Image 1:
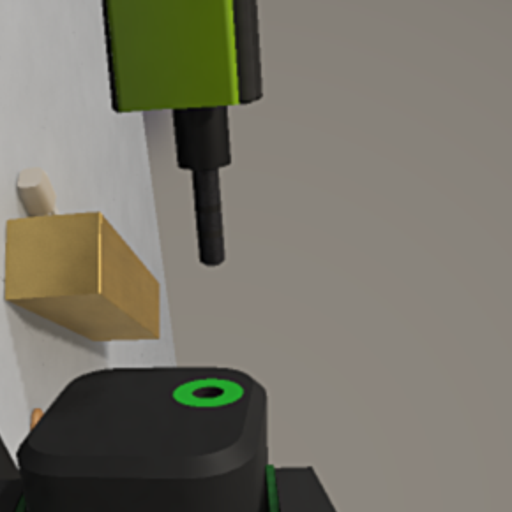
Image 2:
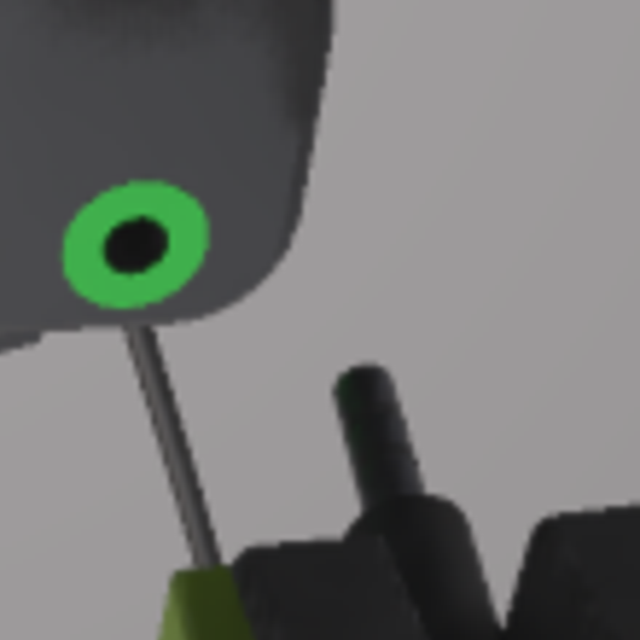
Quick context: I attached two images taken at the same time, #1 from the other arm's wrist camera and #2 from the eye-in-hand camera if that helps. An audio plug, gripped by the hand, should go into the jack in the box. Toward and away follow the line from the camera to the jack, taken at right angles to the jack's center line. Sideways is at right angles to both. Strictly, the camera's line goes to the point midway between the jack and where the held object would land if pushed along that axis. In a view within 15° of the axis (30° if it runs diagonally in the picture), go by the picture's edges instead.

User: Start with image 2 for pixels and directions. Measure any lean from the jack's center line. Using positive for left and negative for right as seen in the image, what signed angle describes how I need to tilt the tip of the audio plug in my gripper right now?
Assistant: 7°
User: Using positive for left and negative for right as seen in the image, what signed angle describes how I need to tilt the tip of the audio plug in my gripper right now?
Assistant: 7°
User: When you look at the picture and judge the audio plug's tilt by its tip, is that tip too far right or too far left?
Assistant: The tip is too far right.
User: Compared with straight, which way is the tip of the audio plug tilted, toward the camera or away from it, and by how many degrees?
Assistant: Away from the camera, 4°
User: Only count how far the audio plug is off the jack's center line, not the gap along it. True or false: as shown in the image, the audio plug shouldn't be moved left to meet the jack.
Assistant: False
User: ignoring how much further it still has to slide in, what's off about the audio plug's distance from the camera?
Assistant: it's too far
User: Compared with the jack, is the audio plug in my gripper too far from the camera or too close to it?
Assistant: It's too far from the camera.
